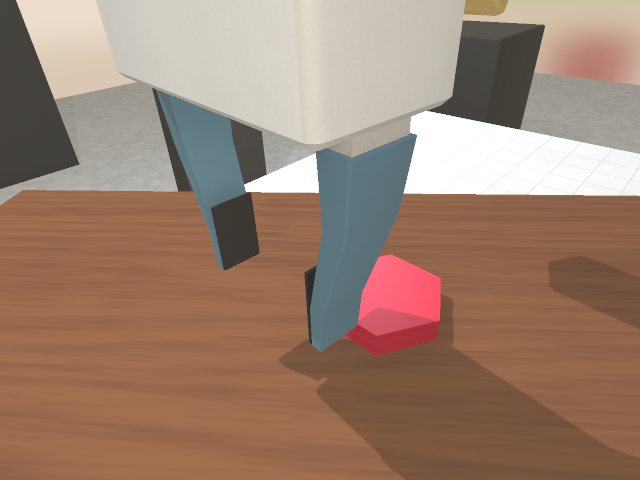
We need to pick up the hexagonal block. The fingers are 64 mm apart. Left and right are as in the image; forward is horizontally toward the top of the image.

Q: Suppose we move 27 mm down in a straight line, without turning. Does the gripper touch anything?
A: No.
